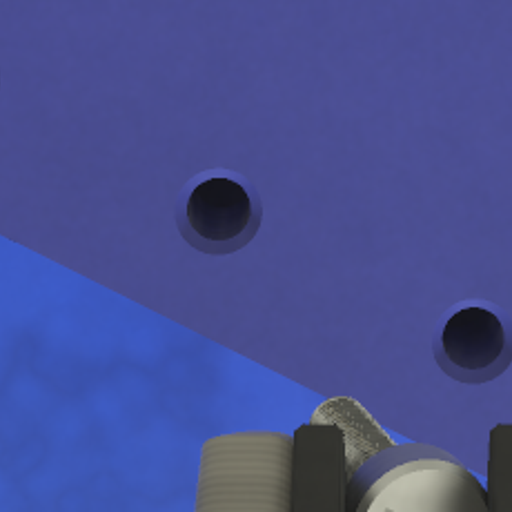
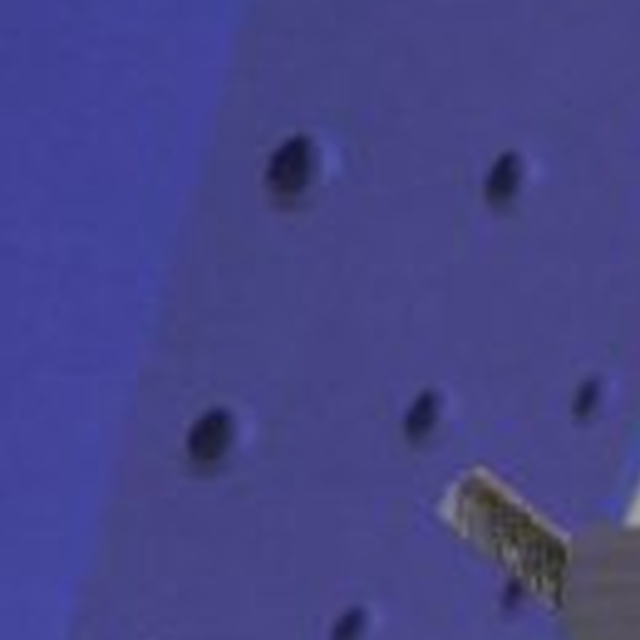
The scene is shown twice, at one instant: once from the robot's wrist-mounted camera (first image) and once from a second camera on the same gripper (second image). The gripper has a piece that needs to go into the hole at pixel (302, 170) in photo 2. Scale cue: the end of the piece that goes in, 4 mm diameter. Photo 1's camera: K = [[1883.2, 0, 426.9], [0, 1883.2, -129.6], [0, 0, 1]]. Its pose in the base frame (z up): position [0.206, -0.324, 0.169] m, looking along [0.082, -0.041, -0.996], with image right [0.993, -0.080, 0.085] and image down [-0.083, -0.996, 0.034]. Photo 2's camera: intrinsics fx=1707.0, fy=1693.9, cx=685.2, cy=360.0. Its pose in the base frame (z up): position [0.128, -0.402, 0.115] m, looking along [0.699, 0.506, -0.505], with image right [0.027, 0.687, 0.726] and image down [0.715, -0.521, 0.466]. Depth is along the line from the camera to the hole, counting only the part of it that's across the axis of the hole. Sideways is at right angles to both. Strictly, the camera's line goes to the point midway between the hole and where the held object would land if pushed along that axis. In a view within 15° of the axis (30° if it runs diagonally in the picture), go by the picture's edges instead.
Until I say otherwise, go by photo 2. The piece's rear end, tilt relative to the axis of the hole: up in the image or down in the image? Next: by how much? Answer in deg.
2 degrees down
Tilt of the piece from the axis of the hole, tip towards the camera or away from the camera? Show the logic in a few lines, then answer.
Tip at [462, 492]
10 mm back along its center line: [581, 589]
If it were straight, that would be at [574, 577]
The difference has a component of 14.1 px away from the camera
At about 8.22 px/mm, that's 14.1 / 8.22 = 1.7 mm
Its rear end leans asin(1.7 / 10) = 10° that way, so its tip points towards the camera
So: towards
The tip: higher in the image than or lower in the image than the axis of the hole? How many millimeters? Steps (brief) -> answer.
Tip at [462, 492], hole at [302, 170]
Gap along the axis ≈ 25.1 mm
Pushed straight in, it lands at [222, 310]
Its miss has a component of 160.0 px down in the image
Scale that way ≈ 14.5 px/mm
Offset = 160.0 / 14.5 = 11.0 mm
So: 11.0 mm lower
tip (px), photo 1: [338, 428]
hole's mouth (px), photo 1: [218, 211]
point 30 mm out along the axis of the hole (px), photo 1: [205, 323]
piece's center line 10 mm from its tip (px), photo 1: [374, 473]
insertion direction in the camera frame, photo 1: [-0.09, -0.03, 1.00]
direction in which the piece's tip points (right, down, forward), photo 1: [-0.25, 0.03, 0.97]
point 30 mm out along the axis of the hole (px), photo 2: [610, 374]
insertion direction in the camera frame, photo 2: [-0.73, -0.47, 0.50]
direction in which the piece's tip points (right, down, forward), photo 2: [-0.75, -0.55, 0.35]
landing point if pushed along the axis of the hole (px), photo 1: [325, 316]
